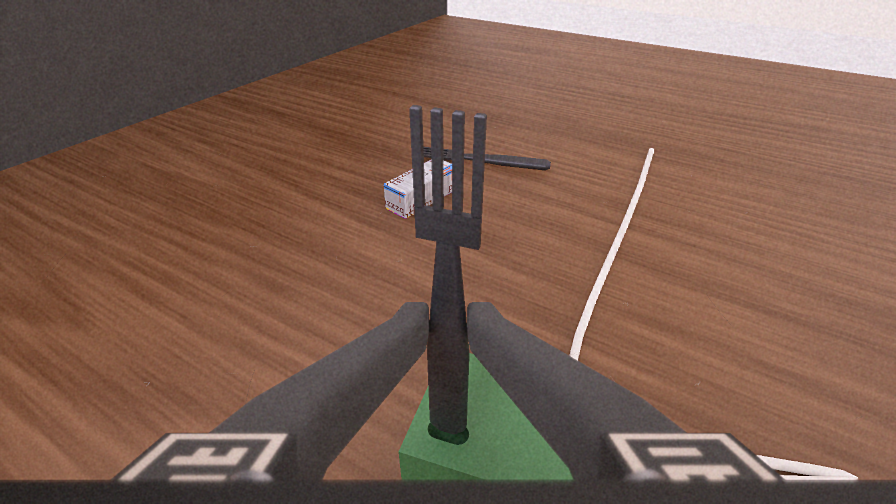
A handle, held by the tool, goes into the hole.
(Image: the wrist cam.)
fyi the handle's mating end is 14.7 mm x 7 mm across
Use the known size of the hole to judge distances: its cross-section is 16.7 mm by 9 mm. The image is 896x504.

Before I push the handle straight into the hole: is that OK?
Yes. It's lined up and straight, so push it straight in.

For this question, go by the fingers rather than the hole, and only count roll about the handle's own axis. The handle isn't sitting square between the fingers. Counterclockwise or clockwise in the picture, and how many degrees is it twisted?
Clockwise, 19°

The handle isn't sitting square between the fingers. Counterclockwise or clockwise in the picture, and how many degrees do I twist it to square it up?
Counterclockwise, 19°

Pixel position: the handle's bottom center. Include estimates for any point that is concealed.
(448, 427)

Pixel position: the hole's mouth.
(448, 431)

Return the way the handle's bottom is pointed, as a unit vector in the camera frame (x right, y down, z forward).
[0.00, 0.80, 0.60]

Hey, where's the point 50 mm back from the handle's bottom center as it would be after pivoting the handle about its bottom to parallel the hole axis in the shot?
(448, 339)

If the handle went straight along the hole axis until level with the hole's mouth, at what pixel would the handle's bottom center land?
(448, 431)
